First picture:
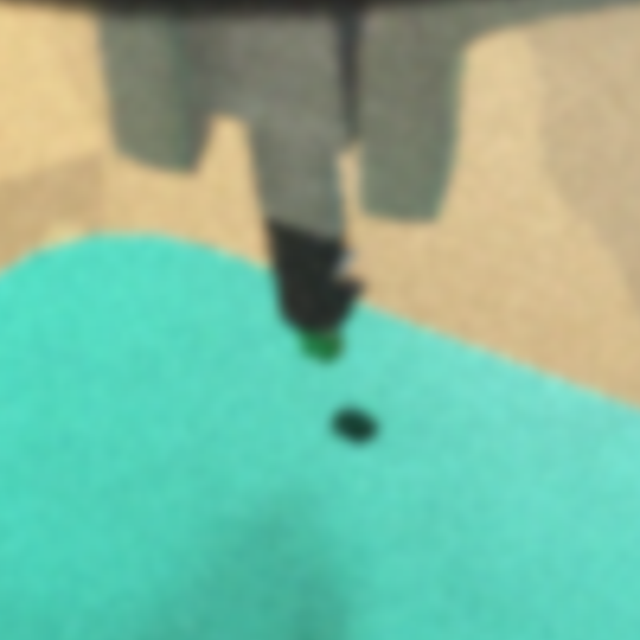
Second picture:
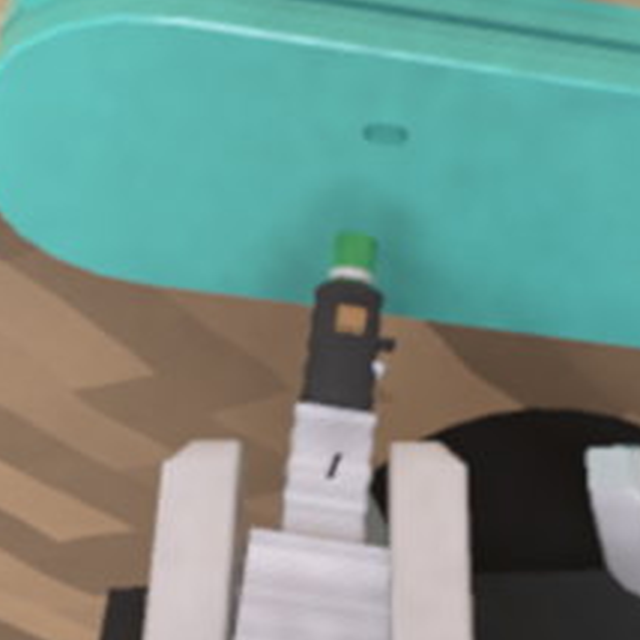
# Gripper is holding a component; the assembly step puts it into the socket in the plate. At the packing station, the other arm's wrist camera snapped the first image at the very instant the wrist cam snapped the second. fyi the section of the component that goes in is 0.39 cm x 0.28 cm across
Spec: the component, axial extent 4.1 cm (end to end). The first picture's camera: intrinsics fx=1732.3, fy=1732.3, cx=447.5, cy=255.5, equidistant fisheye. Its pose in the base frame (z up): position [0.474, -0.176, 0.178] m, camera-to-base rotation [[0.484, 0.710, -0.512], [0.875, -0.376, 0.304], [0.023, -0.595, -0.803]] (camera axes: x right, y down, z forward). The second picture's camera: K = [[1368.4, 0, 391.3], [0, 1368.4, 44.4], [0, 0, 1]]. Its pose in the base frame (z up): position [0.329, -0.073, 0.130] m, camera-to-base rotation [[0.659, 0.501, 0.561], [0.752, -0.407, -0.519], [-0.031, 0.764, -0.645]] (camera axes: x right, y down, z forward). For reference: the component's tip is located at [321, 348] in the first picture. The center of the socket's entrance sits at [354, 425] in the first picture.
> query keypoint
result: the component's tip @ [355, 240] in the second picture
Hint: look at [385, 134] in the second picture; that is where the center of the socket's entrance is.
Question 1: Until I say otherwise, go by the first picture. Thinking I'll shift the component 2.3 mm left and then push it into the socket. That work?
No. That move goes the wrong way. Swing the component's tail end 3 degrees right, pivoting on its tip. Shift the component 2.3 mm right. Then guide it straight in.

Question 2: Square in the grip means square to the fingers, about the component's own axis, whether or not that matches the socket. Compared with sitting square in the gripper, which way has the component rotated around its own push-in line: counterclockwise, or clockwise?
It has rotated clockwise, by 10 degrees.

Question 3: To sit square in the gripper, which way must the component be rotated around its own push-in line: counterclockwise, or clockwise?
It must be rotated counterclockwise, by 10 degrees.
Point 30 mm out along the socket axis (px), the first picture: [345, 204]
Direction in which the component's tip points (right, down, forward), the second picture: [0.08, -0.76, 0.65]
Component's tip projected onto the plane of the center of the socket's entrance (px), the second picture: [361, 136]
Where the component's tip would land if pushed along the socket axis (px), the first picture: [326, 423]

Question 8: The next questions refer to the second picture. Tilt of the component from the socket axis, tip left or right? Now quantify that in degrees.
Right, 3 degrees

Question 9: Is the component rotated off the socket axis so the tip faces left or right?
Right
